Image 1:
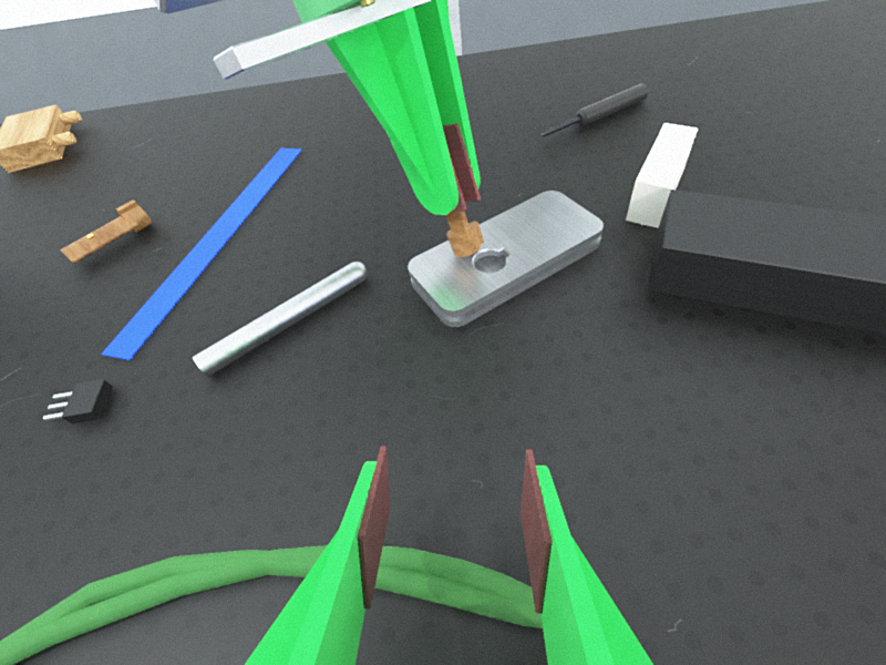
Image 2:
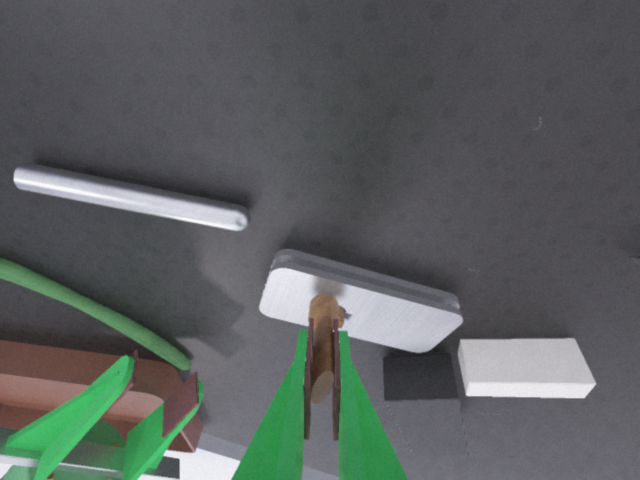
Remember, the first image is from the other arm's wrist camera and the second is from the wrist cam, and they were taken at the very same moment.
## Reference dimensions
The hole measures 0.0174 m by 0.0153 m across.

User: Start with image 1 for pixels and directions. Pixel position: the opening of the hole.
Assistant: [489, 260]
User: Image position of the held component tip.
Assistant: [467, 250]
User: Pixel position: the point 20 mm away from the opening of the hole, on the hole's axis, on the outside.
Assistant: [488, 226]
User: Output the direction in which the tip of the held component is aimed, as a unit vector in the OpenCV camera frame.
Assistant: [0.31, 0.78, 0.54]
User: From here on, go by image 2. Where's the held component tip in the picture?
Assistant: [324, 305]
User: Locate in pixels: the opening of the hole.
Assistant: [330, 312]
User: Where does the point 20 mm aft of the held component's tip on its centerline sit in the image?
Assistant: [323, 335]
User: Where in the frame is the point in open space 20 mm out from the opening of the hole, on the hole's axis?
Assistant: [327, 352]
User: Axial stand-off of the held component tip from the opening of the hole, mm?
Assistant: 3 mm
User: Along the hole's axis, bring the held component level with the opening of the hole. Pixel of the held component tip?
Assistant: [324, 299]
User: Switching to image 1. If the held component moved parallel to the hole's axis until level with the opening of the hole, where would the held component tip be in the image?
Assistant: [467, 255]
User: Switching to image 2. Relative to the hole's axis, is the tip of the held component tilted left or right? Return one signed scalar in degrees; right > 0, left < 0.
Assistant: -3.1
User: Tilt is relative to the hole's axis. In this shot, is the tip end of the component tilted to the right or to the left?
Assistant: It's tilted to the left.
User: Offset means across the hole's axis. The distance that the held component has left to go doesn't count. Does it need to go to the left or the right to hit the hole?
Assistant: right
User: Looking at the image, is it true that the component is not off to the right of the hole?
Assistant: Yes
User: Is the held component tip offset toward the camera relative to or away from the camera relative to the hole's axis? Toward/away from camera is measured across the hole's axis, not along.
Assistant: toward
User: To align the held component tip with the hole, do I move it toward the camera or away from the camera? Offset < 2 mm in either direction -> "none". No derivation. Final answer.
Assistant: away
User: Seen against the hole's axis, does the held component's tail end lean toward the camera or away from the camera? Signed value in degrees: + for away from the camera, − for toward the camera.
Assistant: -20.7
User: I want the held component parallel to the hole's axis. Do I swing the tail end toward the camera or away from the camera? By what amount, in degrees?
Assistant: 20.7 degrees away
